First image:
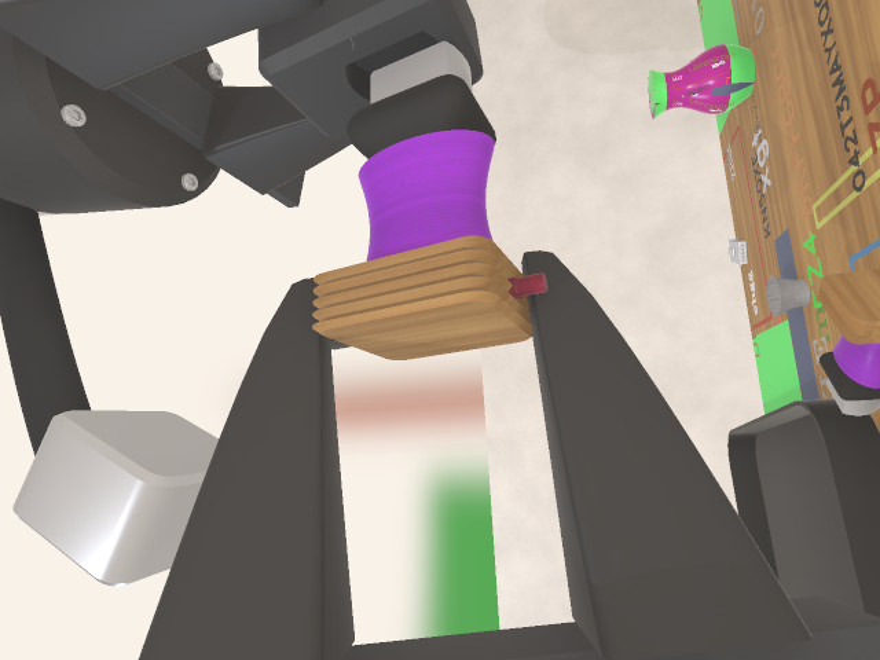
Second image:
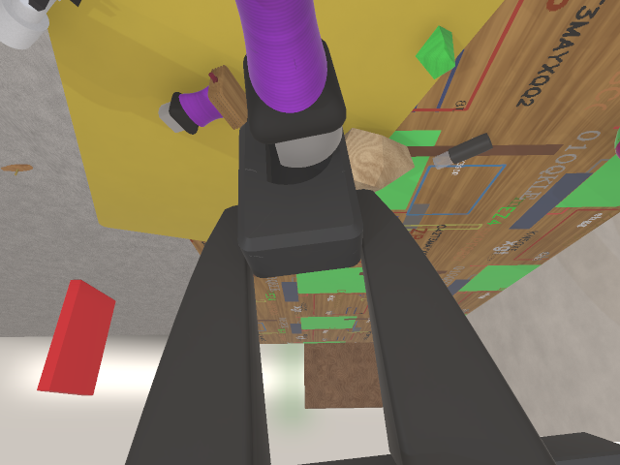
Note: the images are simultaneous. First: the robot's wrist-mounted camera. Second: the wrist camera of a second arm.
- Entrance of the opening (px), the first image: (396, 70)

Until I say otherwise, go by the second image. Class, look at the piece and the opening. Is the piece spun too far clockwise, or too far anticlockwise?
anticlockwise

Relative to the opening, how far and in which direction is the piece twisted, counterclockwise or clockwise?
It's twisted 3° counterclockwise.
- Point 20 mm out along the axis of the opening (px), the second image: (277, 82)
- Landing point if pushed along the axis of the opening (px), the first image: (420, 72)
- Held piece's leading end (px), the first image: (420, 75)

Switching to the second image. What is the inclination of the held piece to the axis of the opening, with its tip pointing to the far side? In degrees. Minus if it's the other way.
3
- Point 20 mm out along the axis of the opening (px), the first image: (405, 150)
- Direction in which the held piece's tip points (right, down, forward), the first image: [-0.04, -0.96, 0.29]

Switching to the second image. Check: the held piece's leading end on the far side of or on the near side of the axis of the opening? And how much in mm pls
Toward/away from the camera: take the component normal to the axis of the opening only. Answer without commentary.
3.9 mm to the far side

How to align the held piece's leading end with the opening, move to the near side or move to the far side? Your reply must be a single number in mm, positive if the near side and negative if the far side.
3.9

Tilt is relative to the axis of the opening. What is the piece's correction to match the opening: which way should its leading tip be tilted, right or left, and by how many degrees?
Left, 2 degrees
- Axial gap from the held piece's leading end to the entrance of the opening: 0.8 mm
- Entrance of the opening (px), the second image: (290, 151)
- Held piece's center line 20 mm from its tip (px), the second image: (288, 68)
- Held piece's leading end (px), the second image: (300, 136)
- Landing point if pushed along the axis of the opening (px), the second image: (301, 138)
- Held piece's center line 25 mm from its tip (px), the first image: (424, 177)

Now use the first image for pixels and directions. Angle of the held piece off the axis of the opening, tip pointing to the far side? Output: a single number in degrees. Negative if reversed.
1

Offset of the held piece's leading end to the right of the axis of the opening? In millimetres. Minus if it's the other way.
4.9

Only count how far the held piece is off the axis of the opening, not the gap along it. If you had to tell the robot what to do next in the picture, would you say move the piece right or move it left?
I'd say move it left.

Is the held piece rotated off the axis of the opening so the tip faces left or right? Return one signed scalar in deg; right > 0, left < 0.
4

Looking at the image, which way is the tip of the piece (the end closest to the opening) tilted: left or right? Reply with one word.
right
